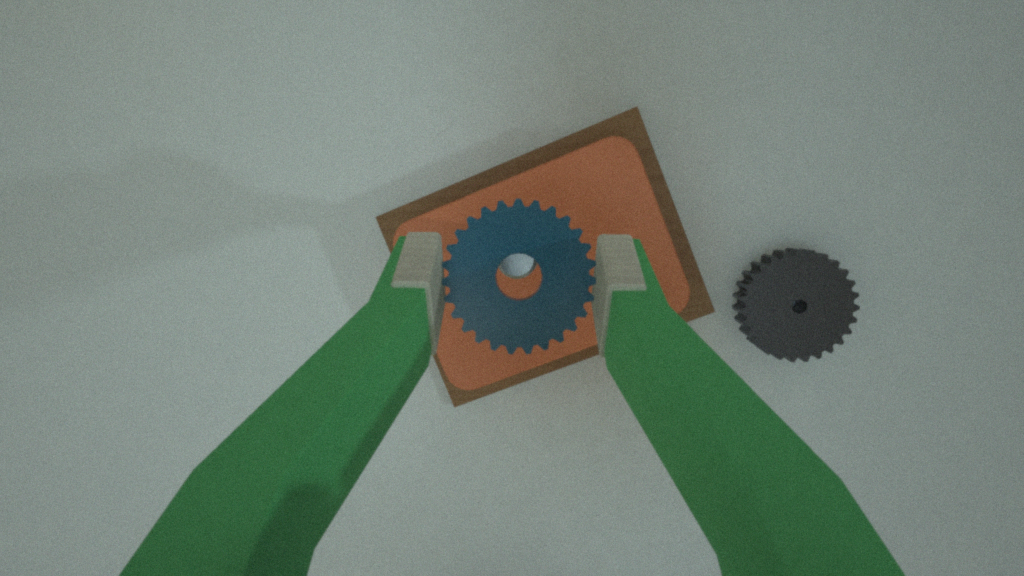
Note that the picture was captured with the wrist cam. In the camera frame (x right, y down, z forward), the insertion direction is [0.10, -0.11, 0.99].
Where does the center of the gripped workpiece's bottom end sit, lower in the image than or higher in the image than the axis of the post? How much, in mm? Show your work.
Leading end at (518, 276), post at (516, 258)
Gap along the axis ≈ 9.4 mm
Pushed straight on, it lands at (522, 273)
Its miss has a component of 14.3 px down in the image
Scale that way ≈ 3.45 px/mm
Offset = 14.3 / 3.45 = 4.1 mm
Final answer: Lower, 4.1 mm

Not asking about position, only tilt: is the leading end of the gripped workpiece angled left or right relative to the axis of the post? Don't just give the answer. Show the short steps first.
Leading end at (518, 276)
10 mm back along its center line: (518, 277)
If it were straight, that would be at (515, 279)
The difference has a component of 3.7 px right
At about 3.88 px/mm, that's 3.7 / 3.88 = 1.0 mm
Its rear end leans asin(1.0 / 10) = 6° that way, so its leading end points left
Final answer: Left

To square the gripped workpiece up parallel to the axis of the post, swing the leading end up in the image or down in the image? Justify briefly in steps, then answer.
Leading end at (518, 276)
10 mm back along its center line: (518, 277)
If it were straight, that would be at (515, 279)
The difference has a component of 2.3 px up in the image
At about 3.88 px/mm, that's 2.3 / 3.88 = 0.6 mm
Its rear end leans asin(0.6 / 10) = 3° that way, so its leading end points down in the image
Final answer: Up

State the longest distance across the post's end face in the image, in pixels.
35 px

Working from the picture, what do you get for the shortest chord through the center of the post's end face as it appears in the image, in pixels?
34 px

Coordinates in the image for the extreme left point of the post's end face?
(499, 258)

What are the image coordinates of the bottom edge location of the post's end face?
(516, 275)

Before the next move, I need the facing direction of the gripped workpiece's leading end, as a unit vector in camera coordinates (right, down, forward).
[0.01, -0.05, 1.00]
